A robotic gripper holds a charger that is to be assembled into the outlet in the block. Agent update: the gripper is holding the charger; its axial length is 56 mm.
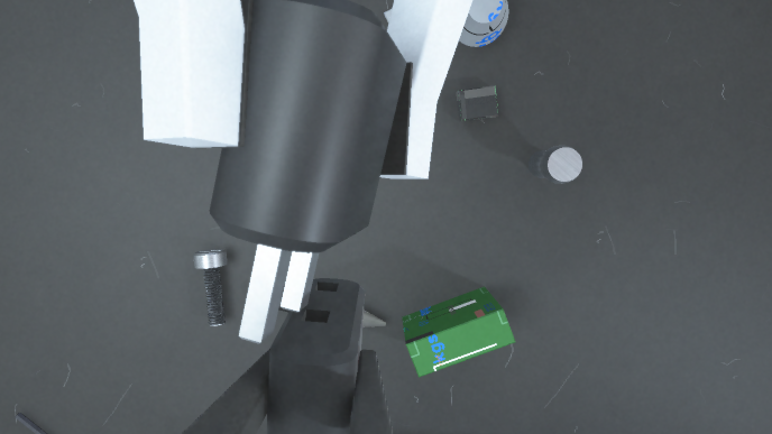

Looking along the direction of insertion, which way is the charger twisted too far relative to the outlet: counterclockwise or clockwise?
clockwise

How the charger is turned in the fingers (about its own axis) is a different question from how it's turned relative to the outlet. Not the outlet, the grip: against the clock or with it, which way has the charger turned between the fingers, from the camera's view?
against

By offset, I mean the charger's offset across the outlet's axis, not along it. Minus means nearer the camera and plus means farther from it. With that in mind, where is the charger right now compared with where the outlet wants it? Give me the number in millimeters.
-18.4 mm

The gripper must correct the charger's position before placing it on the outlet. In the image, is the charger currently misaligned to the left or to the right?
To the left

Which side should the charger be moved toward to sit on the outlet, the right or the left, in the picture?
right

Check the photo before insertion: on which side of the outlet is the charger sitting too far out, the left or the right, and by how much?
The left, 8.9 mm

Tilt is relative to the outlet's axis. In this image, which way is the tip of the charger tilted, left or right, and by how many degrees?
Left, 9 degrees
